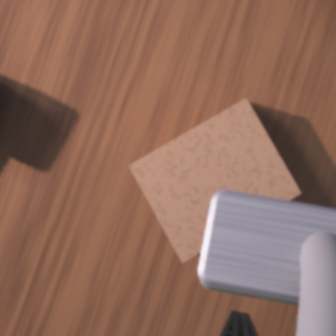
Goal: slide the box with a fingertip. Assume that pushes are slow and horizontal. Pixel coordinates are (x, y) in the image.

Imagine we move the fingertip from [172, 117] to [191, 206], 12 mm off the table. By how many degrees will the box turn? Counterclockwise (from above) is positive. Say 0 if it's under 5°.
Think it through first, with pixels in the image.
In the image, it goes mostly down.
The center of mass is at [215, 176].
The push's line passes left of the center of mass.
Pushing down, left of the center of mass, turns it counterclockwise.
Answer: 43
